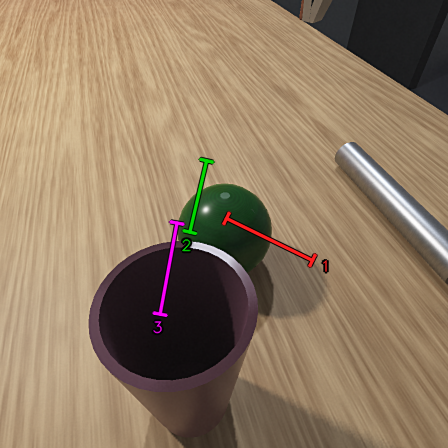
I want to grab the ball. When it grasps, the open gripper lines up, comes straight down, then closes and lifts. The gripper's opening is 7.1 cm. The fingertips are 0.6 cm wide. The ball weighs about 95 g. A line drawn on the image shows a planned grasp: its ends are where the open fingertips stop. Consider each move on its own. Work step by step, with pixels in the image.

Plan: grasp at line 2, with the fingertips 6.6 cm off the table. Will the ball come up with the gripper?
Open fingertips: (189, 232) and (206, 160)
Way in: clear.
Between the pads: nothing. They close 0.2 cm short of it.
Answer: No.

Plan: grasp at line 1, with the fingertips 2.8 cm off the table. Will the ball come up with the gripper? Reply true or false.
Open fingertips: (226, 218) and (312, 260)
Way in: a finger hits the ball at (224, 185).
Answer: false
